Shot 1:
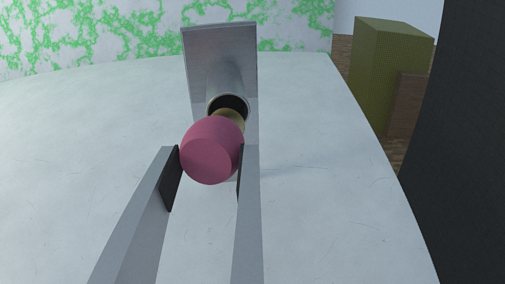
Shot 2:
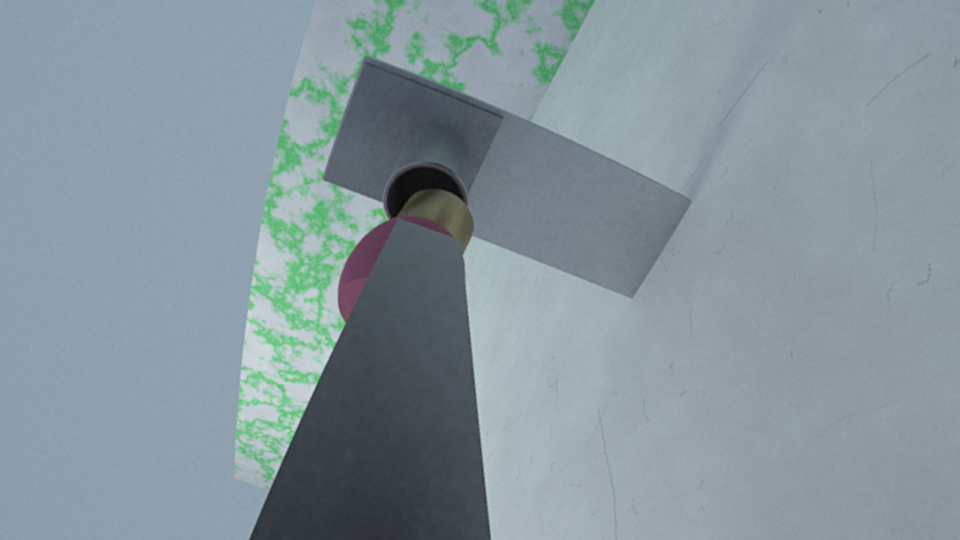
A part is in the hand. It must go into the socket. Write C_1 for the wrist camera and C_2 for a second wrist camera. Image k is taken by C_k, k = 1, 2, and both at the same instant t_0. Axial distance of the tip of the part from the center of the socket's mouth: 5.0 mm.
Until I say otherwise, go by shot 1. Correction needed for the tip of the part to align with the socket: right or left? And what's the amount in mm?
1.5 mm right
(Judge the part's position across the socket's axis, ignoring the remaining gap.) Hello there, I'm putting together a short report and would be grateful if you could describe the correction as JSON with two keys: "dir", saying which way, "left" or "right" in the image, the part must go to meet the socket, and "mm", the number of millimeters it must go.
{"dir": "right", "mm": 1.5}
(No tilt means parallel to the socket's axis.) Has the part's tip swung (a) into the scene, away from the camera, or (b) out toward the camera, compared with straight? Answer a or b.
a
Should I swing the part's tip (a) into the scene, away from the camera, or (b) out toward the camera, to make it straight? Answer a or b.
b
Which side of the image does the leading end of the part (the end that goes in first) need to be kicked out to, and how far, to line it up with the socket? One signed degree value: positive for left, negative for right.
15°
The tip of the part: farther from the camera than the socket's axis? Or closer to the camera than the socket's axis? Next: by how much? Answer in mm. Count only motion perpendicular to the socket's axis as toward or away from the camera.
6.0 mm farther
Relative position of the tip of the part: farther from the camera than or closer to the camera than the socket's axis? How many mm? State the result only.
6.0 mm farther
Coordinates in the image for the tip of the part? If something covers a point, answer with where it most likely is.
(227, 125)
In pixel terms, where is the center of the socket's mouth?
(228, 112)
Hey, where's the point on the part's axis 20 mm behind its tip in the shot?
(219, 138)
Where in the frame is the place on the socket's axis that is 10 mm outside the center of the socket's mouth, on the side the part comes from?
(229, 120)
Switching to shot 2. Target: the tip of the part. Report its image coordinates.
(439, 219)
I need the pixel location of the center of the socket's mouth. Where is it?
(425, 203)
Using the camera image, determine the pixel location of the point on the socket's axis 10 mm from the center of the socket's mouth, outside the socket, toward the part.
(422, 214)
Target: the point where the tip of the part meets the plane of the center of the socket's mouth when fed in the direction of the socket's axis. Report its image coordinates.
(440, 213)
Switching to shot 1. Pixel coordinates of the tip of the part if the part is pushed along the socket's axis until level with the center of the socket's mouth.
(226, 121)
